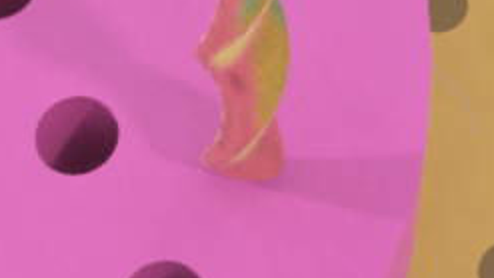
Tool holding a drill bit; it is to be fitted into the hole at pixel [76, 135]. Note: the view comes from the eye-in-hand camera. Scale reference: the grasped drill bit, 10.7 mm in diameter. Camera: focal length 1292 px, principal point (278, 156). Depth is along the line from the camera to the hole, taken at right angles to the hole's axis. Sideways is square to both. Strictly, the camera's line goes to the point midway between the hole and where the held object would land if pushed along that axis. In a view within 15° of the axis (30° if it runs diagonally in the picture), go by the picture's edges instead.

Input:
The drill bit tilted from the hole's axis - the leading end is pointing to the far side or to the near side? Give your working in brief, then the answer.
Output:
If it were straight, the drill bit would be seen about 21° from end-on
It's seen about 25° from end-on
Its rear end leans 25 - 21 = 4° to the far side, so its leading end points to the near side
Answer: near side
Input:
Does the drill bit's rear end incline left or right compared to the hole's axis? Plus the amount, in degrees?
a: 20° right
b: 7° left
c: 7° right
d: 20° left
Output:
c
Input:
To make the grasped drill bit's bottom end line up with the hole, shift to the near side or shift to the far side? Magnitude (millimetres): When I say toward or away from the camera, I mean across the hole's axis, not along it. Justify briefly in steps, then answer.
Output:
Leading end at (242, 163), hole at (76, 135)
Gap along the axis ≈ 2.0 mm
Pushed straight in, it lands at (243, 168)
Its miss has a component of 95.4 px to the near side
Scale that way ≈ 6.95 px/mm
Offset = 95.4 / 6.95 = 13.7 mm
Answer: far side, 13.7 mm
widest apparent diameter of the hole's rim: 86 px
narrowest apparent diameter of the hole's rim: 77 px
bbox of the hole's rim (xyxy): [34, 96, 118, 175]
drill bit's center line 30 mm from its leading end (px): (241, 45)
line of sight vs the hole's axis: 25°
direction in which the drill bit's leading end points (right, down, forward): [-0.02, 0.43, 0.90]
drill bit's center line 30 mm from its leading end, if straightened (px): (217, 68)
